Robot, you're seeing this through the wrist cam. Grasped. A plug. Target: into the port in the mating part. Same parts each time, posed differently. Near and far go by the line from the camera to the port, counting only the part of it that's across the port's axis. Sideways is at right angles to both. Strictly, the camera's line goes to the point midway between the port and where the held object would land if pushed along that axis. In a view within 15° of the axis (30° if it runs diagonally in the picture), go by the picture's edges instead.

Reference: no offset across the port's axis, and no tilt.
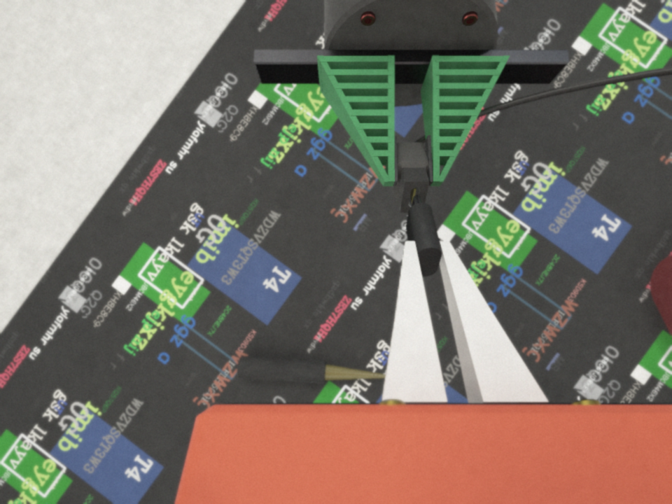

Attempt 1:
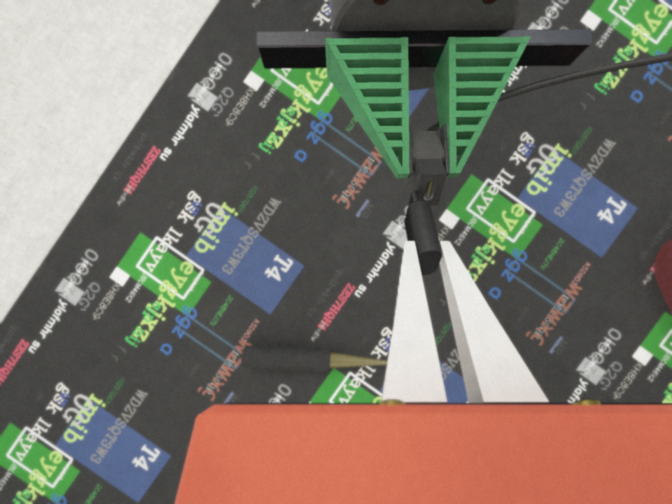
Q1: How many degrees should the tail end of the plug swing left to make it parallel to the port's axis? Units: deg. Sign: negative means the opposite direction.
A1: 0
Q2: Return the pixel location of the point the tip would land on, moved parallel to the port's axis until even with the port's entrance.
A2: (413, 197)

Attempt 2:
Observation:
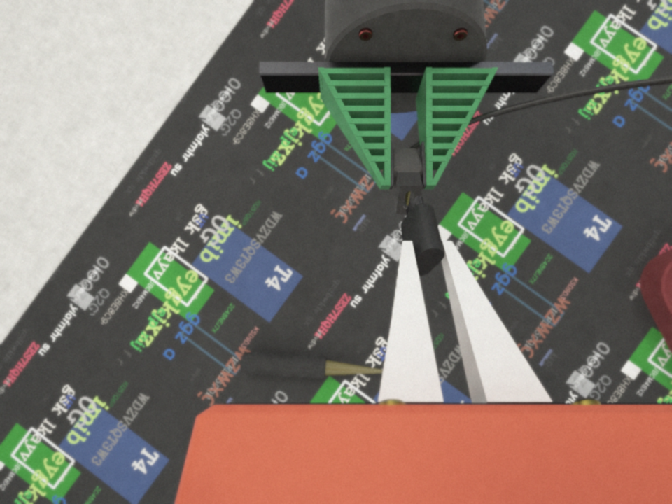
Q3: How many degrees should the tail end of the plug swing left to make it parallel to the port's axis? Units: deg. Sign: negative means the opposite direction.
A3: 0
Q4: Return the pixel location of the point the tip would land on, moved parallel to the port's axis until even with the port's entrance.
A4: (410, 185)

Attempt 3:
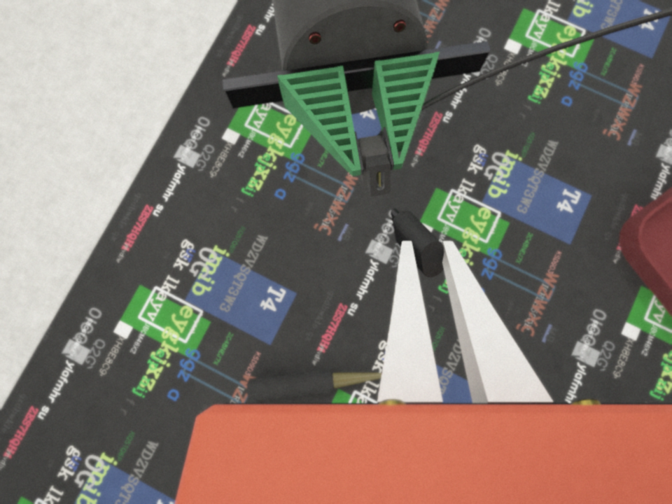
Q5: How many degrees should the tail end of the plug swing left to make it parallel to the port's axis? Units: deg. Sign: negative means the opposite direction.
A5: 13
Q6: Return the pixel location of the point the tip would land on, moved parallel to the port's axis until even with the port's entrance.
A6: (380, 180)

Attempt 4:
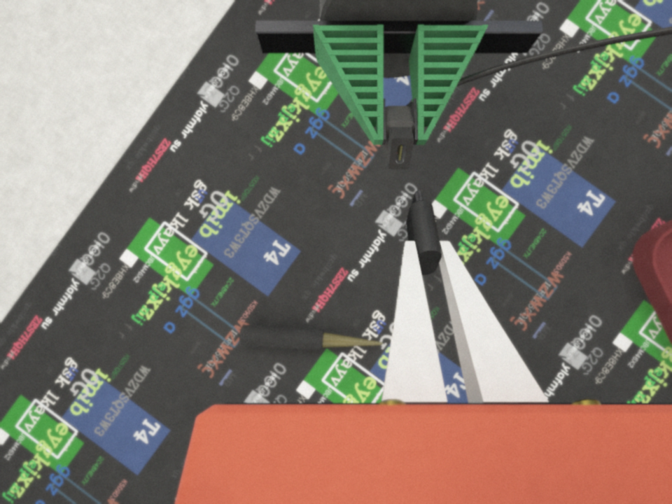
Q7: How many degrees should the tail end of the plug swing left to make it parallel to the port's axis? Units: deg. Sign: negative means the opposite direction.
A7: -2
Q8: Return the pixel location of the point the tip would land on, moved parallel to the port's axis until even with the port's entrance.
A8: (407, 153)

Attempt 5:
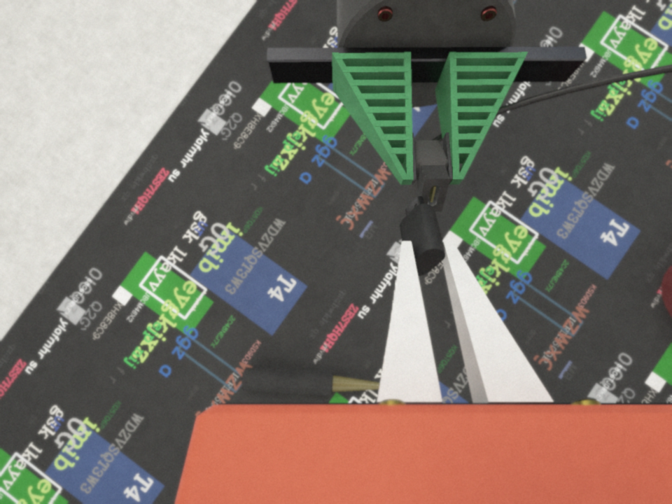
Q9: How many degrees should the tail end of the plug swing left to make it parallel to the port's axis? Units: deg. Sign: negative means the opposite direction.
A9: -1
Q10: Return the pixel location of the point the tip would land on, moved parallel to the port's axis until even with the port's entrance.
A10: (413, 203)

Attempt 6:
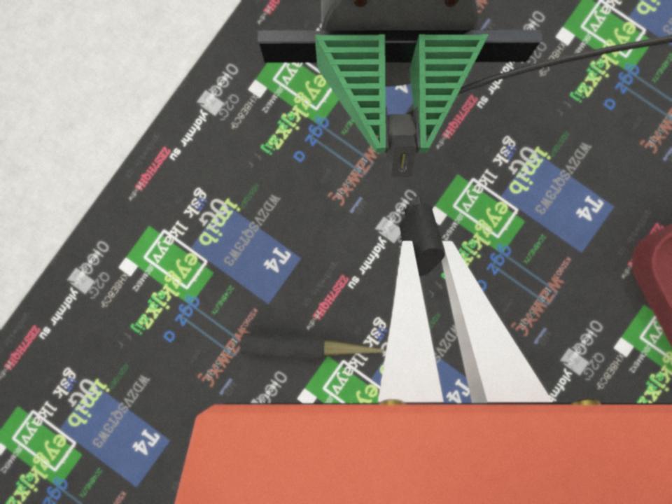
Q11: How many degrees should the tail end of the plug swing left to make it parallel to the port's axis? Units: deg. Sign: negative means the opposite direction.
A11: 1
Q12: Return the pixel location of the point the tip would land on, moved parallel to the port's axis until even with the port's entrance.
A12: (403, 162)

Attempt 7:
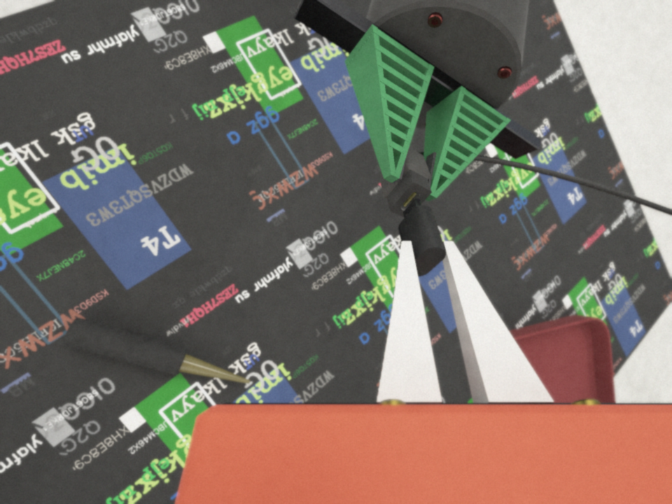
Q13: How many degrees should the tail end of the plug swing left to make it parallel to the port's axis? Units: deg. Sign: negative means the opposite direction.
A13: 0
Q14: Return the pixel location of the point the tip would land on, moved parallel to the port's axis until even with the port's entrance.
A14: (410, 201)
